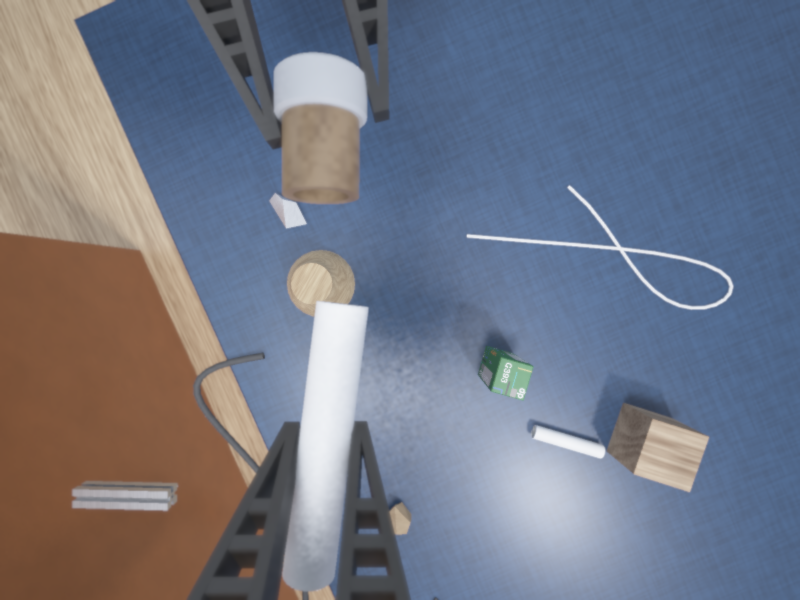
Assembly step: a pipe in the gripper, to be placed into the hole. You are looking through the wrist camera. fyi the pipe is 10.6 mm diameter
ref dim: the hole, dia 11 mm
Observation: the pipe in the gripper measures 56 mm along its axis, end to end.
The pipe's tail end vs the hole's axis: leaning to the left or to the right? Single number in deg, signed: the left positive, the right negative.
7
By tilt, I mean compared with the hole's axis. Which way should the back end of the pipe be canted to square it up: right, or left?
It should be canted right.
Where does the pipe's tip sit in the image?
(342, 304)
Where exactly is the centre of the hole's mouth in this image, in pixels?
(321, 196)
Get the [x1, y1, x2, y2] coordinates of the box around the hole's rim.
[293, 189, 348, 202]
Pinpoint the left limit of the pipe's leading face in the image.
(316, 301)
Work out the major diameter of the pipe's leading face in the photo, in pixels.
52
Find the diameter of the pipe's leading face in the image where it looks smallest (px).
2
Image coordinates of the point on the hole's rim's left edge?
(293, 194)
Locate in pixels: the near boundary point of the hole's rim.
(320, 189)
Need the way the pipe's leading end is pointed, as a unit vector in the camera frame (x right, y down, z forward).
[0.13, -0.99, 0.00]
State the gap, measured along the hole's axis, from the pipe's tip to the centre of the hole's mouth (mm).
21.8
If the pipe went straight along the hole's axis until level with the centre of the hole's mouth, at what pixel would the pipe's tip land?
(342, 198)
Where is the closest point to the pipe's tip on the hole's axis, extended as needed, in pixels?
(321, 304)
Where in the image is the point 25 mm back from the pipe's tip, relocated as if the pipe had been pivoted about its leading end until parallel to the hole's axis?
(342, 425)
